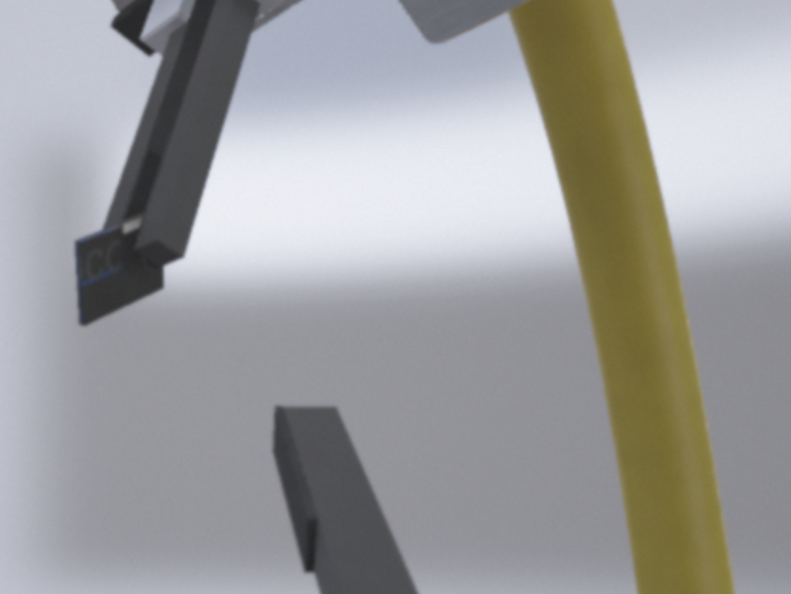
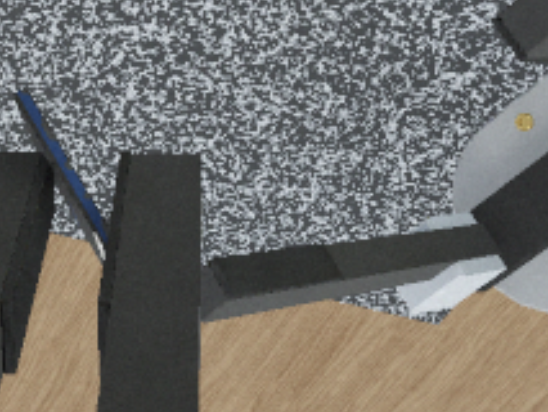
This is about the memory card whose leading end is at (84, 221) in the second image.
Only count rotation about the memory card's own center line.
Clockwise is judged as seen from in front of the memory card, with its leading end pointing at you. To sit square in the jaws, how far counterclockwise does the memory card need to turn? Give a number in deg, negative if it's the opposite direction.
32
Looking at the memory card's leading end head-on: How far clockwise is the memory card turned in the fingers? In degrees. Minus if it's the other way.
32
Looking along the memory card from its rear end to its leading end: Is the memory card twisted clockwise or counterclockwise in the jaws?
counterclockwise
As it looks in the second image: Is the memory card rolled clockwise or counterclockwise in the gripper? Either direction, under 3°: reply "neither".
counterclockwise
